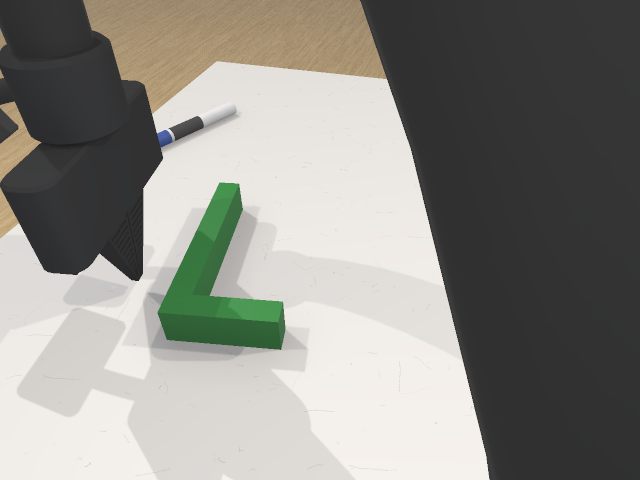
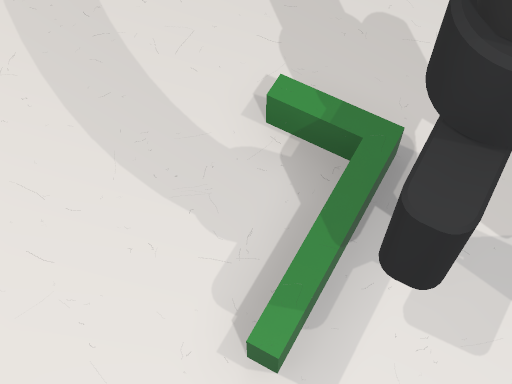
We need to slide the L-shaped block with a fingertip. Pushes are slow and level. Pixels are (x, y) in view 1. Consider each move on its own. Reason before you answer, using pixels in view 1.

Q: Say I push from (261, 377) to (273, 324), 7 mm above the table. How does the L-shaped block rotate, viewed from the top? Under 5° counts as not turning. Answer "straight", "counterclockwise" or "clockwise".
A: Center of mass: (215, 270)
Looking along the push, its line passes 55 mm right of the center of mass.
Pushing on the right turns it counterclockwise.
Answer: counterclockwise

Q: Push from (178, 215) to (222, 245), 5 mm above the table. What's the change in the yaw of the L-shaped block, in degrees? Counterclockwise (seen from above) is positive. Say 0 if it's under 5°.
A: Center of mass: (215, 270)
Looking along the push, its line passes 30 mm left of the center of mass.
Pushing on the left turns it clockwise.
Answer: -11

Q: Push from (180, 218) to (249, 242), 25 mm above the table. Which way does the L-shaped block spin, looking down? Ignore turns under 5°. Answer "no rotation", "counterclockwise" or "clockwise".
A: Center of mass: (215, 270)
Looking along the push, its line passes 32 mm left of the center of mass.
Pushing on the left turns it clockwise.
Answer: clockwise

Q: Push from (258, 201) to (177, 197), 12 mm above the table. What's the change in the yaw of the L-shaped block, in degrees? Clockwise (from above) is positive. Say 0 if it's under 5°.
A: Center of mass: (215, 270)
Looking along the push, its line passes 99 mm right of the center of mass.
Pushing on the right turns it counterclockwise.
Answer: -28

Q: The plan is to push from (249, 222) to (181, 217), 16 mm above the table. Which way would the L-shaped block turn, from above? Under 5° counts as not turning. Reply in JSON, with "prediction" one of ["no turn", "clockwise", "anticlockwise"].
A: Center of mass: (215, 270)
Looking along the push, its line passes 62 mm right of the center of mass.
Pushing on the right turns it counterclockwise.
Answer: {"prediction": "anticlockwise"}
